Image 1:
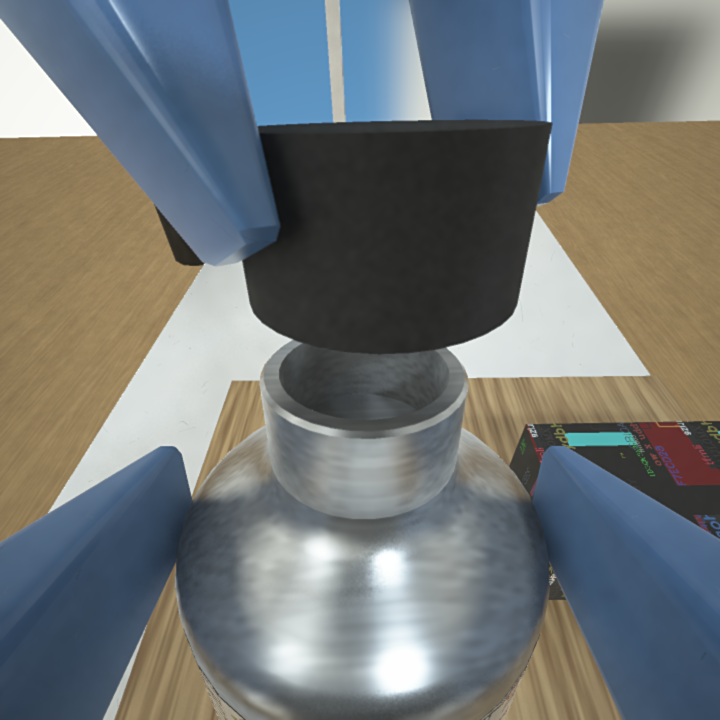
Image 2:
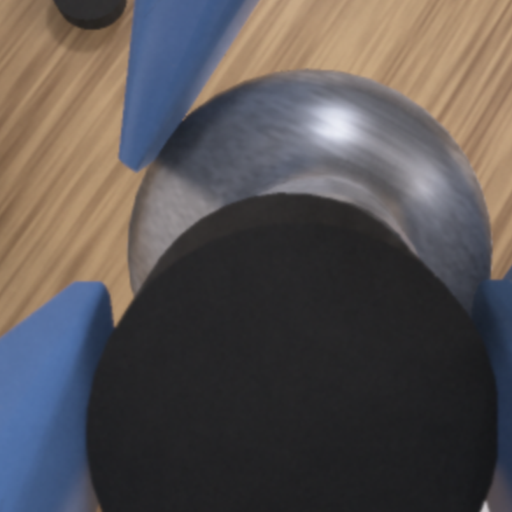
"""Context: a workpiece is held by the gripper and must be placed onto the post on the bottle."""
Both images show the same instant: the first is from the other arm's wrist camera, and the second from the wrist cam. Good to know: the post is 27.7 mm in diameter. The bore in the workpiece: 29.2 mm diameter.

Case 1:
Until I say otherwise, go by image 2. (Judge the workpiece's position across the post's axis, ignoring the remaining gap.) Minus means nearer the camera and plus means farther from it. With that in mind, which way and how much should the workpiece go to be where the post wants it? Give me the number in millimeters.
-1.0 mm
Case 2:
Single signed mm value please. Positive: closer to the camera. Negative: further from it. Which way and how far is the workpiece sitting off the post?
-1.0
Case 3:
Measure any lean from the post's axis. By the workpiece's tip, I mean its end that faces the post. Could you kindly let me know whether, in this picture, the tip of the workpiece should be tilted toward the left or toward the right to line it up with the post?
The tip should be tilted toward the right.
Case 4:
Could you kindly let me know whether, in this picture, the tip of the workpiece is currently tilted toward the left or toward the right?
The tip is tilted toward the left.
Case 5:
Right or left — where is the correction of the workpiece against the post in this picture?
Right
